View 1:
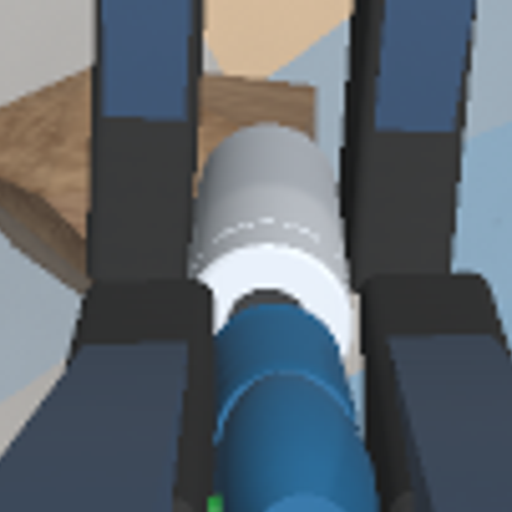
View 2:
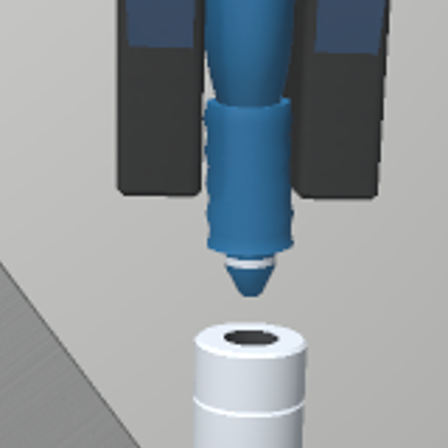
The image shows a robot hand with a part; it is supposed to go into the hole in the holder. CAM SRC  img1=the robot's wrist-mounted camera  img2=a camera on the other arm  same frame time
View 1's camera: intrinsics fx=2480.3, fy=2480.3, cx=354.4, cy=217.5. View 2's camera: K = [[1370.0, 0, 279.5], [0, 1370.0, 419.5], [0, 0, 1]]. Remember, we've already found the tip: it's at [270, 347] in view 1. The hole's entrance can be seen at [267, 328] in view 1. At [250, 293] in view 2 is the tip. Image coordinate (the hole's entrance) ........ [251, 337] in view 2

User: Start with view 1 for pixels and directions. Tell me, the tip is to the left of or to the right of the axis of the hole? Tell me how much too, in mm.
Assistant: Right, 0.2 mm
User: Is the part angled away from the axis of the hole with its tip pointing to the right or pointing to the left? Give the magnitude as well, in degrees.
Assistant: Left, 3°
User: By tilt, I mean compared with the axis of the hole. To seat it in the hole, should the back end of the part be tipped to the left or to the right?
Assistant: left
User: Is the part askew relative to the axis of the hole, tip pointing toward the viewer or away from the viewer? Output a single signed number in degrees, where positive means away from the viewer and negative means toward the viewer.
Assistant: 2
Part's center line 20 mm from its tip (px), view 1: [286, 438]
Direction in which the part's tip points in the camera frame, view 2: [0.00, 0.93, 0.38]
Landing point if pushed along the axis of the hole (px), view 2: [249, 338]
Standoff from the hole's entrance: 4.8 mm
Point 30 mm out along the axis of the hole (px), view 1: [267, 479]
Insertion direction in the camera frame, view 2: [-0.04, 0.94, 0.35]
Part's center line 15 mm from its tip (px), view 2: [249, 149]
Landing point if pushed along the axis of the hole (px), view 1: [270, 327]
